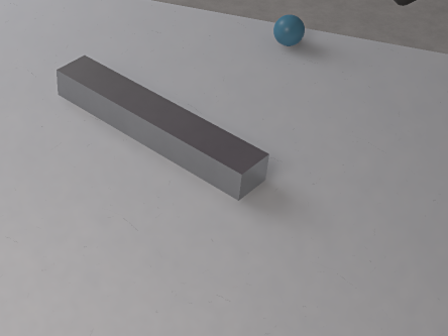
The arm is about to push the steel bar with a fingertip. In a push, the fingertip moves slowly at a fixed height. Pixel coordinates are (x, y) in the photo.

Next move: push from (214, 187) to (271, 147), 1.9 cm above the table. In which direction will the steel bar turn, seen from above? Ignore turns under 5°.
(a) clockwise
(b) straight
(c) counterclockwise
c
